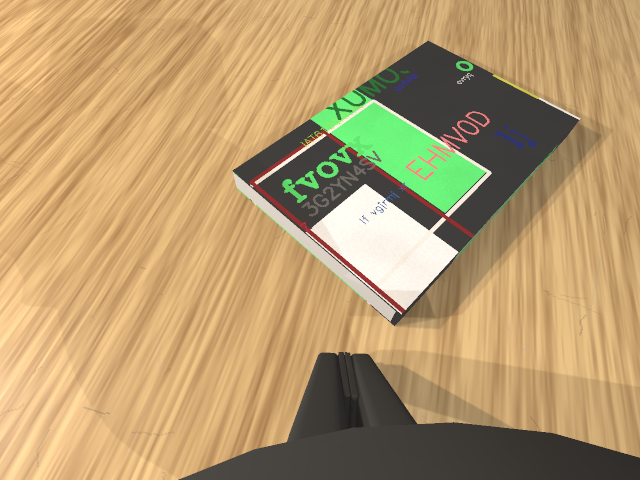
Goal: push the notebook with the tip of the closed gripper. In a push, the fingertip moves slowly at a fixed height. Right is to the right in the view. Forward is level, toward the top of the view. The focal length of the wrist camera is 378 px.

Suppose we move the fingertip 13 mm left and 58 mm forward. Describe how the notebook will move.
It slides, and turns clockwise by about 10° (seen from above).
